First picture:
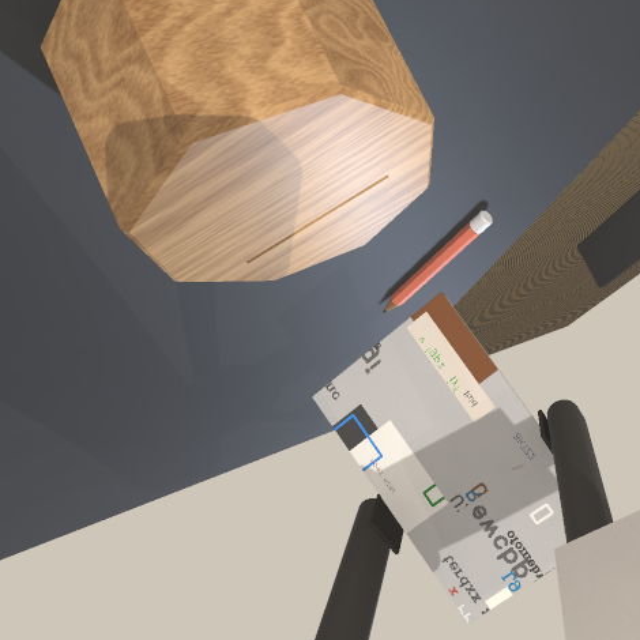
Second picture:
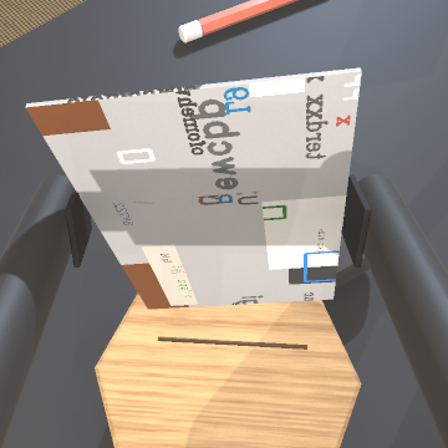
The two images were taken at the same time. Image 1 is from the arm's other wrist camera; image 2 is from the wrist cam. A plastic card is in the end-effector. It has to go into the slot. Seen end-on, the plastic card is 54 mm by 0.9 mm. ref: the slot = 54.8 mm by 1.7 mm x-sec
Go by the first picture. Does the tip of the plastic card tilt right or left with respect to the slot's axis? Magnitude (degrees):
Left, 9°
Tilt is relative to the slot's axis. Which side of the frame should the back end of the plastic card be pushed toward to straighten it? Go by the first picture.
Left
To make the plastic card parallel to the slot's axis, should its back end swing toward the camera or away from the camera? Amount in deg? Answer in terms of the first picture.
0°
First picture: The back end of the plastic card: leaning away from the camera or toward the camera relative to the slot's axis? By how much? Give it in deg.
0°
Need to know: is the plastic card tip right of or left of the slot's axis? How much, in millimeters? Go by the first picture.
Left, 0.3 mm
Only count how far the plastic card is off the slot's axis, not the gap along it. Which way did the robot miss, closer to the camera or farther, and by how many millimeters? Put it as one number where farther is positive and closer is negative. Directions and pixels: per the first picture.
-1.2 mm
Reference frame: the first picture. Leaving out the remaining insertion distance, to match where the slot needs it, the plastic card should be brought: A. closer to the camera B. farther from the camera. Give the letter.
B
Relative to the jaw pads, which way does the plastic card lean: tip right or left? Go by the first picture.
Left
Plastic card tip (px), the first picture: [375, 345]
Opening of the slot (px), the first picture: [315, 220]
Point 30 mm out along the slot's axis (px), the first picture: [355, 302]
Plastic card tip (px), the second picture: [238, 303]
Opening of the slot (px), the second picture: [232, 343]
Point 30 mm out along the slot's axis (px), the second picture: [236, 316]
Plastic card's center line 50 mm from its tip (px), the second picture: [216, 210]
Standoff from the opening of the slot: 45.7 mm
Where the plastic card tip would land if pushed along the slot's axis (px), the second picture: [231, 346]
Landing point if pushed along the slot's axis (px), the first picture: [314, 219]
